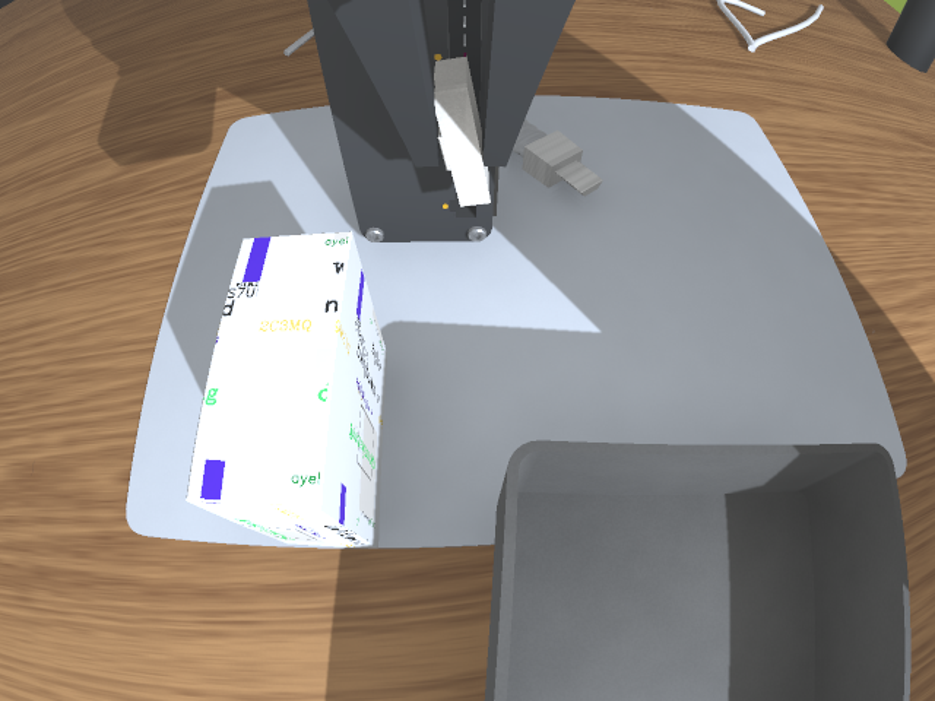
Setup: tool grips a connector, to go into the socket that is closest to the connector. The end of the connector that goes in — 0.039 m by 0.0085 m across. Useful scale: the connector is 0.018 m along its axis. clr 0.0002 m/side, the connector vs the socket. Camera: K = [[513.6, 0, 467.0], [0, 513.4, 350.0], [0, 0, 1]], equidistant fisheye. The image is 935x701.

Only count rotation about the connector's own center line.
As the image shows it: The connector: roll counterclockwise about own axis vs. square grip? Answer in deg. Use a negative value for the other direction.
+10
